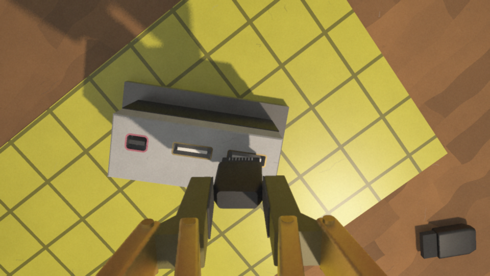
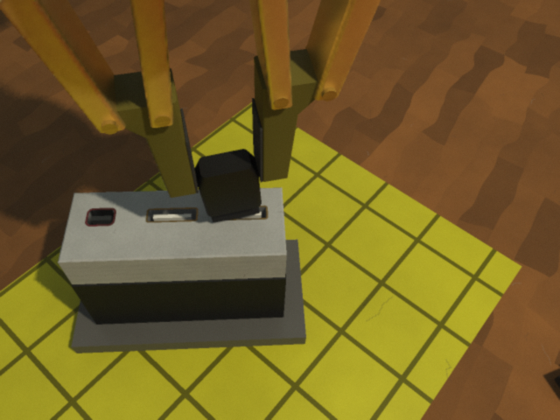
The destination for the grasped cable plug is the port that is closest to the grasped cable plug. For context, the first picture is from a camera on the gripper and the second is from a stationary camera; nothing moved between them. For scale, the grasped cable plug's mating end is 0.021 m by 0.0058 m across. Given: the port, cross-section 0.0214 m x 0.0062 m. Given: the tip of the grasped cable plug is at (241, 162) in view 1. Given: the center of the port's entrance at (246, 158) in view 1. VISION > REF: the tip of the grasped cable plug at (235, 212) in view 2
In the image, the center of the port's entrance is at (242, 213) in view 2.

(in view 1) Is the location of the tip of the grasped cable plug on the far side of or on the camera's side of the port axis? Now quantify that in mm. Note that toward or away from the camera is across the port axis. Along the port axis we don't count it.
far side, 0.7 mm
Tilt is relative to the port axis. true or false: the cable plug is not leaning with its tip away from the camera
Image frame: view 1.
true
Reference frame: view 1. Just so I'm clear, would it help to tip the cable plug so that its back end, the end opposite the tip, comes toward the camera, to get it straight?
Yes
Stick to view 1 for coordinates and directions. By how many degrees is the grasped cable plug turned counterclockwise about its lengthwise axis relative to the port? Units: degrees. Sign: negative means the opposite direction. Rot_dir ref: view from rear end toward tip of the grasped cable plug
10
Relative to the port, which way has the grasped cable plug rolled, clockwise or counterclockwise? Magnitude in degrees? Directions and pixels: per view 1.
counterclockwise, 10°
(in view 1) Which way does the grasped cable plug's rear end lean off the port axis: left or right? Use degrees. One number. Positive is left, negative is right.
5
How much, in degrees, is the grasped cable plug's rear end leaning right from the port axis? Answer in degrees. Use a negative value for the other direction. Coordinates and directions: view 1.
-5
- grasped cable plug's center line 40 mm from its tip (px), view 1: (237, 198)
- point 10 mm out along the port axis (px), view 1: (247, 163)
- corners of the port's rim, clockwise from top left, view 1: (229, 150), (265, 156), (264, 166), (227, 161)
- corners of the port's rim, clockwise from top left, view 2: (218, 208), (266, 206), (266, 217), (218, 219)
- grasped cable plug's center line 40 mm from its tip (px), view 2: (225, 165)
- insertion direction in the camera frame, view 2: [-0.02, 0.59, 0.81]
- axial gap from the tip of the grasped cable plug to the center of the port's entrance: 2.7 mm
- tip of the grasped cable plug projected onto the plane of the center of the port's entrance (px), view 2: (235, 216)
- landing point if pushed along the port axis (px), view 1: (240, 160)
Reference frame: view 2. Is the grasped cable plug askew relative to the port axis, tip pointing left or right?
right
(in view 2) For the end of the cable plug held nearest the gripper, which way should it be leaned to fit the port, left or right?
right
